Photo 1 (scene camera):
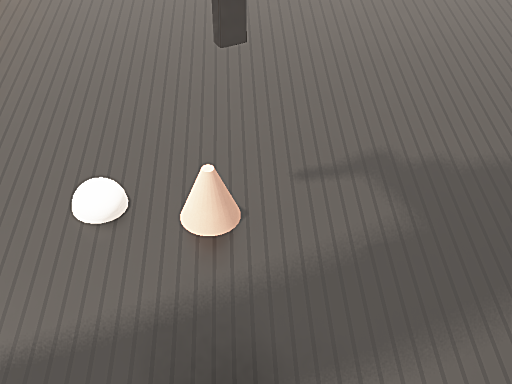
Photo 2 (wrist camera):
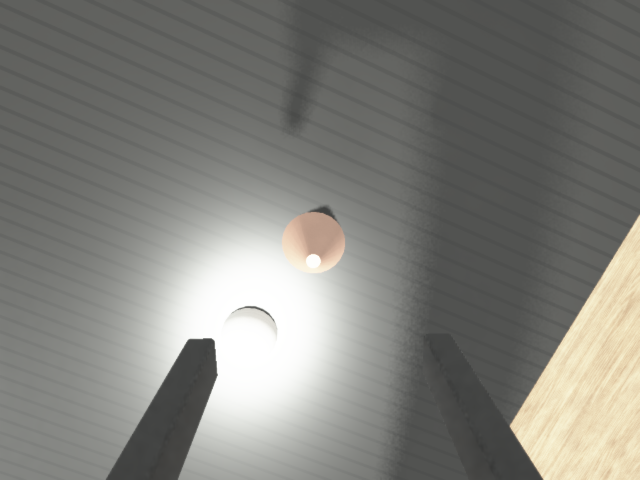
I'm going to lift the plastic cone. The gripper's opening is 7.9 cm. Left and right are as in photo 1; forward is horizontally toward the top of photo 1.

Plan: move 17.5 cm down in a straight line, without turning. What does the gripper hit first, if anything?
The table
